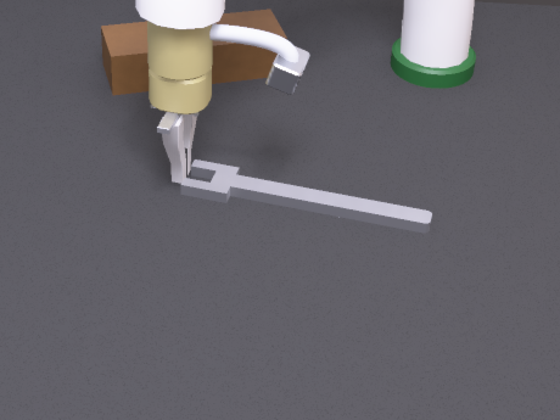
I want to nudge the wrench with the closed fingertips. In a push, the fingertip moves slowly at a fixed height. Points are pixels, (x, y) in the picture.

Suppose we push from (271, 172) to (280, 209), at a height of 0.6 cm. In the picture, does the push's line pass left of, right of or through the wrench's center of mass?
Left of it

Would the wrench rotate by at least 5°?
Yes
